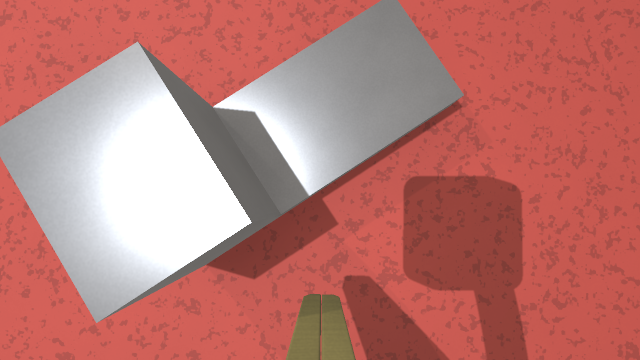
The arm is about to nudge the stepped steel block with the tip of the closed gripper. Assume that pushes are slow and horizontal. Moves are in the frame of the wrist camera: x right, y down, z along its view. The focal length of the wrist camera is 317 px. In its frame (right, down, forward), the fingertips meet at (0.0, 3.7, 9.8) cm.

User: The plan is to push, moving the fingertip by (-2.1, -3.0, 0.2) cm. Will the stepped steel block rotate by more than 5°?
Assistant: No.
